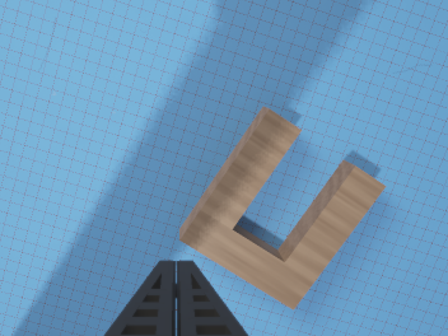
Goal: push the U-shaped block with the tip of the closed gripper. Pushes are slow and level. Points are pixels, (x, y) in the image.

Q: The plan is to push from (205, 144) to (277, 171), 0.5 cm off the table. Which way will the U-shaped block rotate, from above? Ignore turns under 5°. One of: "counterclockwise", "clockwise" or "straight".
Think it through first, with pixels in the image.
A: In the image, it goes mostly right.
The center of mass is at (272, 216).
The push's line passes above the center of mass.
Pushing right, above the center of mass, turns it clockwise.
Answer: clockwise
